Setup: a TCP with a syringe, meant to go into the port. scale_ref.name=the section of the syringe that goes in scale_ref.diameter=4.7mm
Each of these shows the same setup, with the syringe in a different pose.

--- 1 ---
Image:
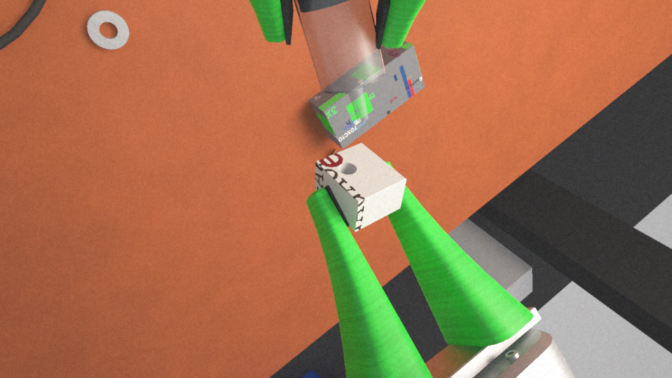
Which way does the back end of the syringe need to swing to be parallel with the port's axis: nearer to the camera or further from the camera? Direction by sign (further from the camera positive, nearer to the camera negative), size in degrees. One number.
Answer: -9.5
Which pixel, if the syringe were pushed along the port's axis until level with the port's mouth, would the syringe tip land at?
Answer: (356, 183)

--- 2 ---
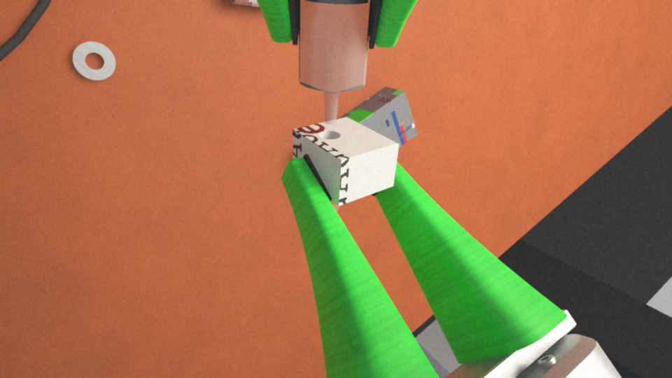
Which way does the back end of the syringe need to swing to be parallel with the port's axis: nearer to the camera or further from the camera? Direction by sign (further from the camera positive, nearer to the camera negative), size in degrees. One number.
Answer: 0.0
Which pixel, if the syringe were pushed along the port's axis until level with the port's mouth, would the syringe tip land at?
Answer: (329, 134)

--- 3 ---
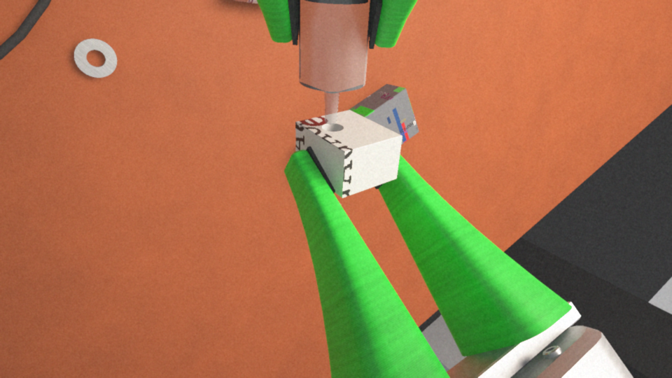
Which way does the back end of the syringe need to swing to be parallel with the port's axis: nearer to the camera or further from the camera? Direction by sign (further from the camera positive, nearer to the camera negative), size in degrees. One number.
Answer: 0.0
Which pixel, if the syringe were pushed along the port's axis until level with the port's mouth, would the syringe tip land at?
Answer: (330, 128)

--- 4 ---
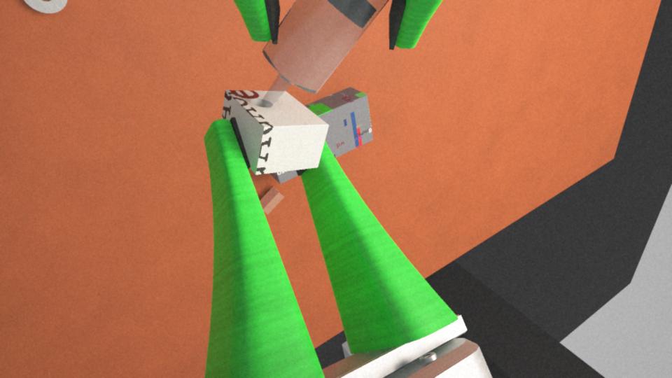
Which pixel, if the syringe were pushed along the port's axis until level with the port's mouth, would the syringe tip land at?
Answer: (266, 106)

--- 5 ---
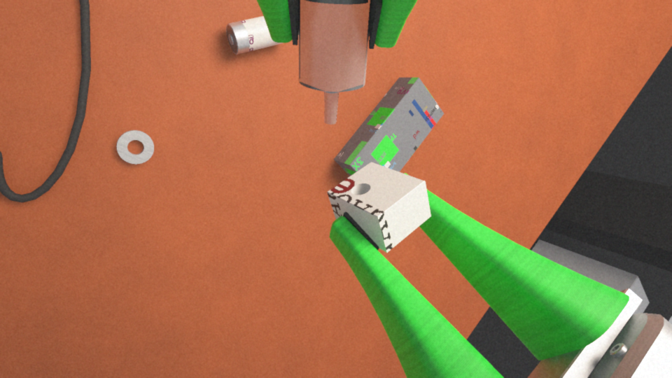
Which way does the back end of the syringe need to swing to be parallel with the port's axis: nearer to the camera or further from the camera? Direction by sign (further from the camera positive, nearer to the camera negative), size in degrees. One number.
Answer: -0.5
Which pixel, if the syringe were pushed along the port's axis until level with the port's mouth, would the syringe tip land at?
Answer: (350, 191)
